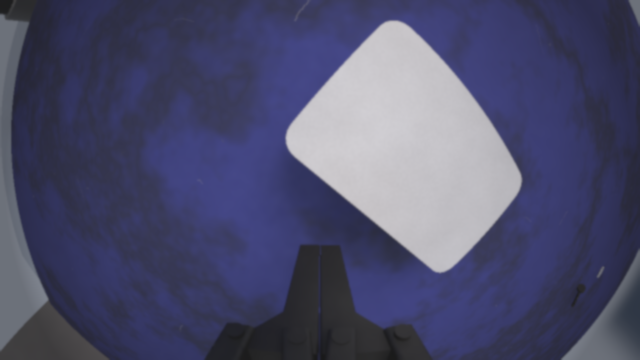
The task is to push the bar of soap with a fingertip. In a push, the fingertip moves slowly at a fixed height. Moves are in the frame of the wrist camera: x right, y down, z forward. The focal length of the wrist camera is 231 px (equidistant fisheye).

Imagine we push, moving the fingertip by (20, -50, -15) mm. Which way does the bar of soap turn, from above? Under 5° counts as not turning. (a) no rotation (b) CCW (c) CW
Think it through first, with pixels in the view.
The push goes from (319, 261) to (378, 134).
In the view, it goes mostly up.
The center of mass is at (418, 157).
The push's line passes left of the center of mass.
Pushing up, left of the center of mass, turns it clockwise.
Answer: c

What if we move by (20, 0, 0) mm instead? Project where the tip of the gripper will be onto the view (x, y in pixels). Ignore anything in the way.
(367, 260)
